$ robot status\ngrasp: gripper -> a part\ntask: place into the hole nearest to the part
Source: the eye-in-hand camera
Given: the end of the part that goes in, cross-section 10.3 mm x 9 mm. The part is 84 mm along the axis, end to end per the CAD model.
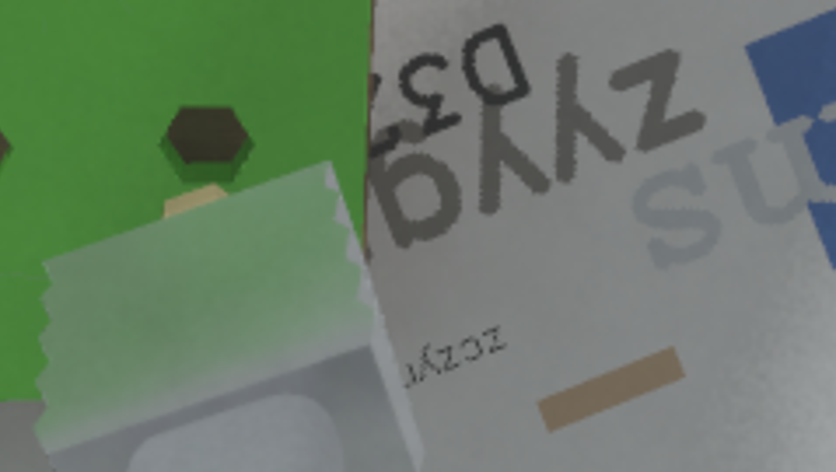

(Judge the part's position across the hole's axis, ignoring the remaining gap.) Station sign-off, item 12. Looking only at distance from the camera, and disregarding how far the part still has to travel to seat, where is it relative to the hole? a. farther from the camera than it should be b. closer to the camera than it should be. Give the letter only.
b
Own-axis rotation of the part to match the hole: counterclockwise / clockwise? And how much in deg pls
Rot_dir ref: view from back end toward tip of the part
19° clockwise
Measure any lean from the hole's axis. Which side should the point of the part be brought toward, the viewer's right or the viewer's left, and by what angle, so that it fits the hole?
The viewer's right, 4°
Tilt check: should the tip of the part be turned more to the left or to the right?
right
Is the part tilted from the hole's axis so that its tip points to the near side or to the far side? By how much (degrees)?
1° to the far side
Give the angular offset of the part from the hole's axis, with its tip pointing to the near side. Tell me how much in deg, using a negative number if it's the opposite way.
-1
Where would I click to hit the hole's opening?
(206, 145)
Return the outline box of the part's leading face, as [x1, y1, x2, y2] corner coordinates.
[159, 186, 250, 270]
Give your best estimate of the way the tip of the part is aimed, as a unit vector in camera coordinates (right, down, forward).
[-0.10, -0.55, 0.83]
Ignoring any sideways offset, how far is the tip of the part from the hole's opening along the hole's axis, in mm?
25.3 mm
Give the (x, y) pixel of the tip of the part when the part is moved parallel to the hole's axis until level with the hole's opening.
(207, 123)
